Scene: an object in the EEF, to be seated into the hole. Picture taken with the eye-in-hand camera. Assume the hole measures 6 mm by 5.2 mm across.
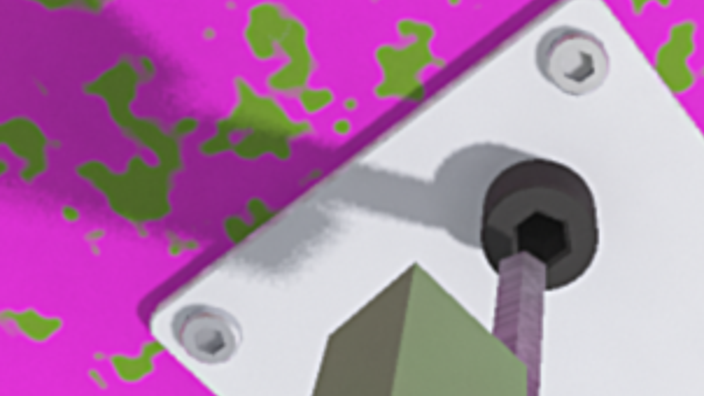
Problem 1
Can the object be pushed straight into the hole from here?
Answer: Not yet. Turn the object 13 degrees counterclockwise, as seen from its back end. Shift the object 1.8 mm right and 2.2 mm to the near side. Then guide it straight in.
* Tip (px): (522, 273)
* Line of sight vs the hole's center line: 23 degrees
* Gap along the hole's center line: 3.6 mm
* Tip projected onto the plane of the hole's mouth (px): (522, 258)
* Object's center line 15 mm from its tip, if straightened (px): (521, 341)
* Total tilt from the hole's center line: 2 degrees
